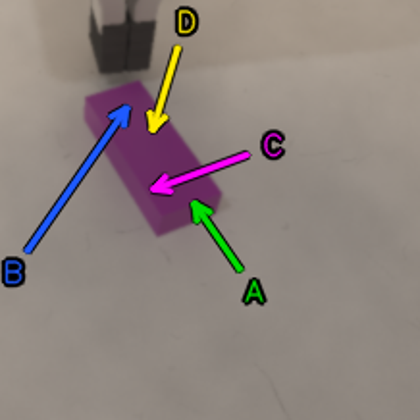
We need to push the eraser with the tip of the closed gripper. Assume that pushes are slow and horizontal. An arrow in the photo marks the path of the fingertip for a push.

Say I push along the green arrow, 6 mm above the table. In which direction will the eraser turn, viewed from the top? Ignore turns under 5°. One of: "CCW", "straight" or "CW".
straight
